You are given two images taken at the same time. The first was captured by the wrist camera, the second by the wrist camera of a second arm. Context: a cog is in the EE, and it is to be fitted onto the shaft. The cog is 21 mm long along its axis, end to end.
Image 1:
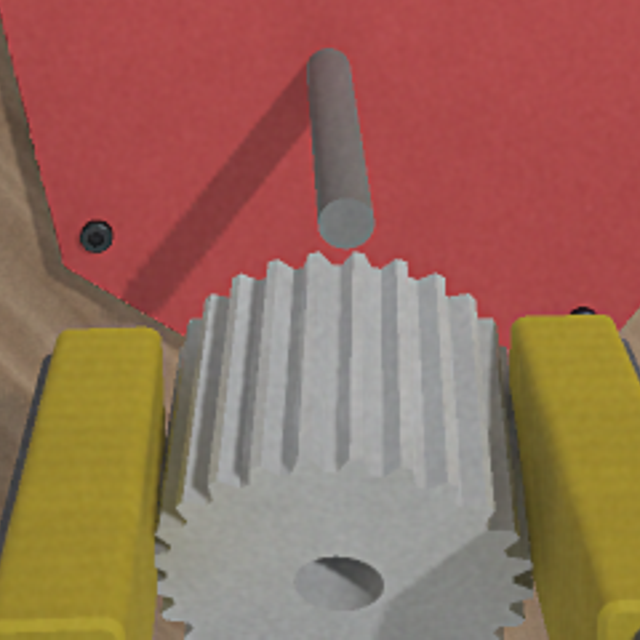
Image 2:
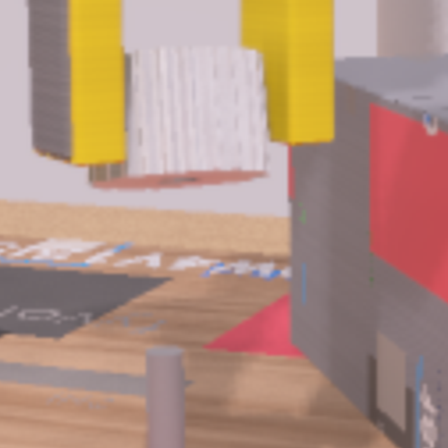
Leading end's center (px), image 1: (343, 371)
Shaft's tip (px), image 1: (346, 223)
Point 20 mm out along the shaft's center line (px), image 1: (358, 326)
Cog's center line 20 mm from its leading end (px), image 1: (339, 576)
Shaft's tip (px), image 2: (164, 351)
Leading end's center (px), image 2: (179, 180)
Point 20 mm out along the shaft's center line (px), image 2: (162, 239)
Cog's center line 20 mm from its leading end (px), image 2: (171, 65)
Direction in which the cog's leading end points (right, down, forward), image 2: [0.07, 0.99, -0.08]
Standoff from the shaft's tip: 30.6 mm
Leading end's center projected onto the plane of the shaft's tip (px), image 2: (182, 352)
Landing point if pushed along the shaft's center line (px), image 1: (328, 205)
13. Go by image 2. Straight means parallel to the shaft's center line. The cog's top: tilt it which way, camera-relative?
Toward the camera.
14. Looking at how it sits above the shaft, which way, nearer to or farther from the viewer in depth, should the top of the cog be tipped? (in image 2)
Toward the viewer
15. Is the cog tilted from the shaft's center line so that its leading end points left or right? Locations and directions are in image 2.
Right
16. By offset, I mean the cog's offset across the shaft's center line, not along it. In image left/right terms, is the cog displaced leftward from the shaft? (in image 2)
No
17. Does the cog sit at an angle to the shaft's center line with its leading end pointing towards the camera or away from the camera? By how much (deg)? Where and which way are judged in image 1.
Towards, 14°
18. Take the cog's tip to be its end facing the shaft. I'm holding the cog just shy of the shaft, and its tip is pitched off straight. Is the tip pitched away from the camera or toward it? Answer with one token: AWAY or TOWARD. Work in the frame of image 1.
TOWARD
